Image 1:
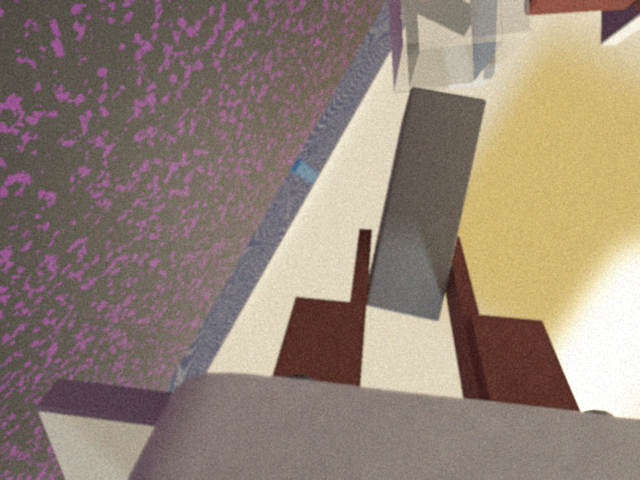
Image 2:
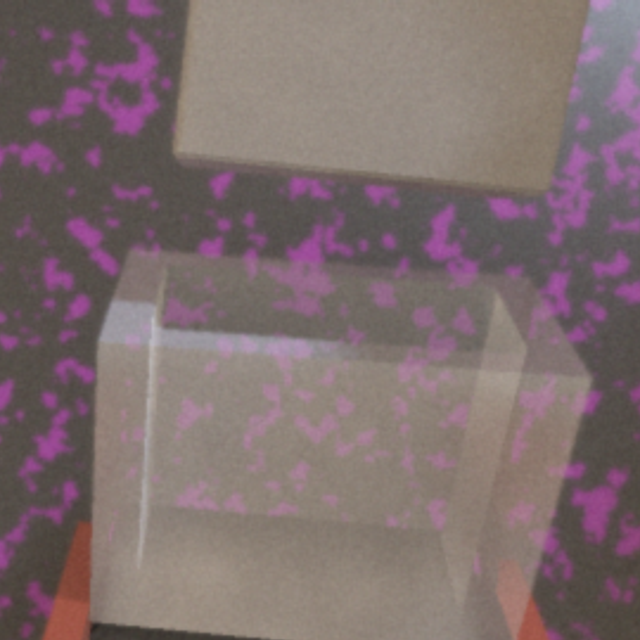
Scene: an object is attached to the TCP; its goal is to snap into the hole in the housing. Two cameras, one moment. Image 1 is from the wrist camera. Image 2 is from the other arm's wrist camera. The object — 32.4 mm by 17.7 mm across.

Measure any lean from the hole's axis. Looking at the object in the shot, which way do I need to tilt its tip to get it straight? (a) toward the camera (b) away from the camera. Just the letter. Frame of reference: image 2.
b
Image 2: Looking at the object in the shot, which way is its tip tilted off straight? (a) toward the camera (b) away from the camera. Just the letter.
a
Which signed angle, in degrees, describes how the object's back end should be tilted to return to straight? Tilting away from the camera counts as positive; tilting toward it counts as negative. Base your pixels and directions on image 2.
-16°
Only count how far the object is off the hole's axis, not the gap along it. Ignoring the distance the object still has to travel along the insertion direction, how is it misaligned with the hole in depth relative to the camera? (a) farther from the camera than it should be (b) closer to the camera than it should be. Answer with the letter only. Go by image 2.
a
